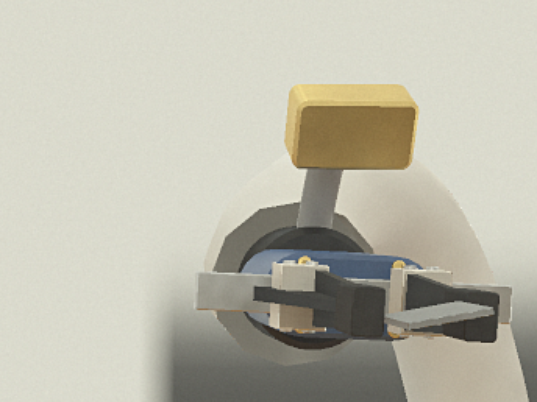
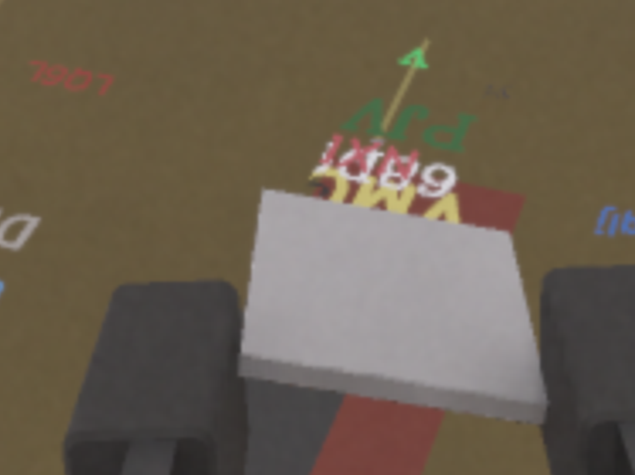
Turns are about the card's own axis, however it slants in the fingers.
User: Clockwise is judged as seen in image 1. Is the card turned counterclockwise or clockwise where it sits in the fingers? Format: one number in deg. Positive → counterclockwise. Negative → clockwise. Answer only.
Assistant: 13
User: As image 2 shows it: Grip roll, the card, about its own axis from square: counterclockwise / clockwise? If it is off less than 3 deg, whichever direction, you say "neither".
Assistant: Clockwise
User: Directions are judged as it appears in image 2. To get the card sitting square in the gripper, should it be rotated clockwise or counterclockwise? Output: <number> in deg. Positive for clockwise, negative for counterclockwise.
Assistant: -13
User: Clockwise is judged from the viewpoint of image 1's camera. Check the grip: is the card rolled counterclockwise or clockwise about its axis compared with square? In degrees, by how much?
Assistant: Counterclockwise, 13 deg
